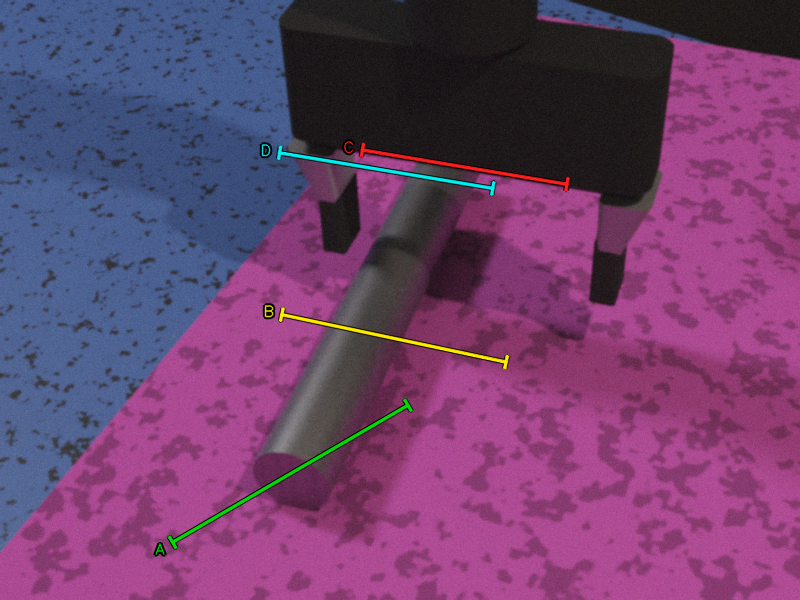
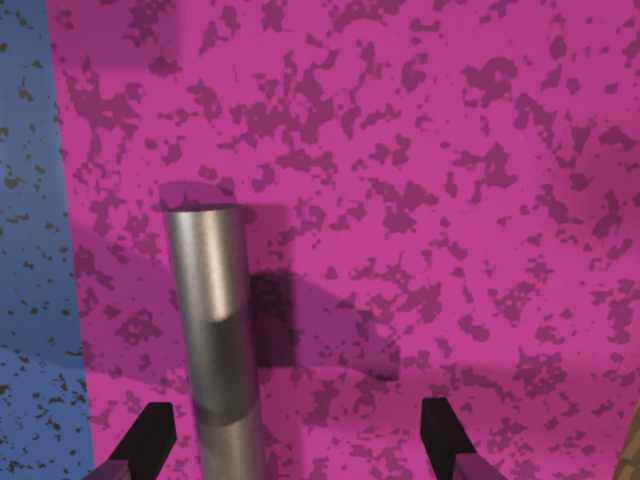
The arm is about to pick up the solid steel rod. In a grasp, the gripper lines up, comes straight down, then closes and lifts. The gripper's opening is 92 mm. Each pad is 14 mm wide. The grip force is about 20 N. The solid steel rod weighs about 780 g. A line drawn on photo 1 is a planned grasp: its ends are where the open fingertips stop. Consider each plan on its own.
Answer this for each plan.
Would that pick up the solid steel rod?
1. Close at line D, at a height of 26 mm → No
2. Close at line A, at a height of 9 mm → No
